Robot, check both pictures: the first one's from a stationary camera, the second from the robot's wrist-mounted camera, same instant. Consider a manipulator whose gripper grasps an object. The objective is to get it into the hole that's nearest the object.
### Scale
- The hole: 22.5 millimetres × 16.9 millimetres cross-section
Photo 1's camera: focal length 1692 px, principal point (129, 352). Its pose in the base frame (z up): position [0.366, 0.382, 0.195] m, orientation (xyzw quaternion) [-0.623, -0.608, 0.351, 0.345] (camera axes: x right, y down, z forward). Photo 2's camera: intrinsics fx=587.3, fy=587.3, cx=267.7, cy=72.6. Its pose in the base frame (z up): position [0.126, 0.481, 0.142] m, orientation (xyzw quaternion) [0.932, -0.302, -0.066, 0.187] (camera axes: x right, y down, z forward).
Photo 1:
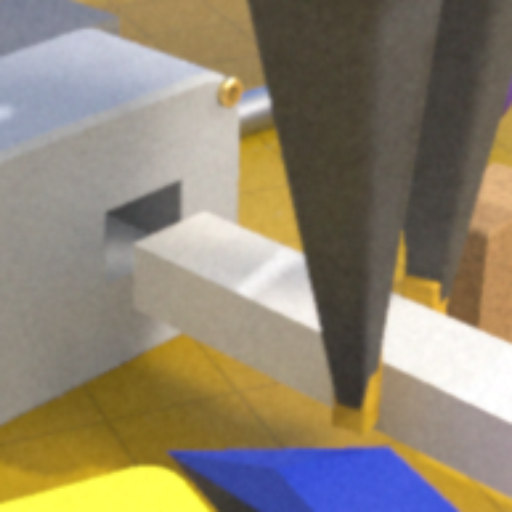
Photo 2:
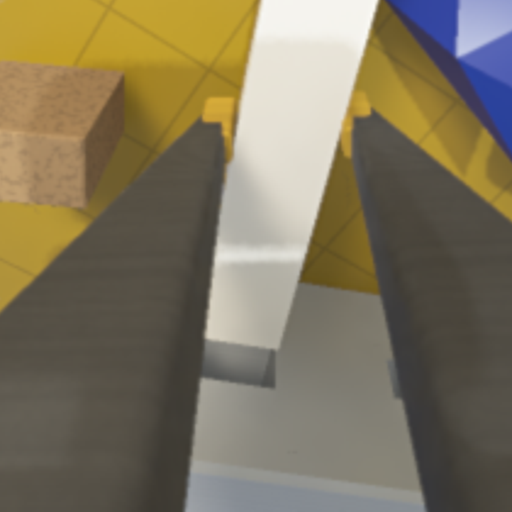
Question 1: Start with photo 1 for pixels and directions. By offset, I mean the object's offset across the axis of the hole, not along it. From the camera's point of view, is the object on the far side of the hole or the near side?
The far side

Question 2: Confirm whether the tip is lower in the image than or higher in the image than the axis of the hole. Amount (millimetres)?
lower, 3.2 mm

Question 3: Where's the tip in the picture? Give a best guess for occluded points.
(165, 257)

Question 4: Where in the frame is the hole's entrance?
(144, 231)

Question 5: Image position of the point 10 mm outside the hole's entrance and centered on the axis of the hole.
(177, 246)

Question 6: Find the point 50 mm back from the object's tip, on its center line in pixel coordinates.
(347, 342)

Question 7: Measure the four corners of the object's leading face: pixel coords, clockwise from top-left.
(133, 245), (196, 216), (196, 270), (134, 299)

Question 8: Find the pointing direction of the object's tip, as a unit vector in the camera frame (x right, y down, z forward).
[-0.69, -0.36, 0.63]

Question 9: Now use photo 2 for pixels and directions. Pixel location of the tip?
(237, 322)

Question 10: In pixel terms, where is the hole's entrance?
(232, 353)

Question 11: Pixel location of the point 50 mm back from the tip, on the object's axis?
(276, 159)

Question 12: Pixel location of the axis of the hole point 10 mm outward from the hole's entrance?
(239, 324)

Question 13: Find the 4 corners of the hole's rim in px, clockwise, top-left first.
(193, 320), (275, 333), (275, 389), (184, 375)

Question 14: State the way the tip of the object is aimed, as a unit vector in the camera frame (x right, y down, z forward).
[-0.20, 0.90, 0.38]

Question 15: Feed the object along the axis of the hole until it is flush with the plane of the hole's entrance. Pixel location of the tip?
(233, 340)

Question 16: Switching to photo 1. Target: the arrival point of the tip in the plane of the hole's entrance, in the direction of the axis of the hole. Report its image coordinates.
(144, 247)
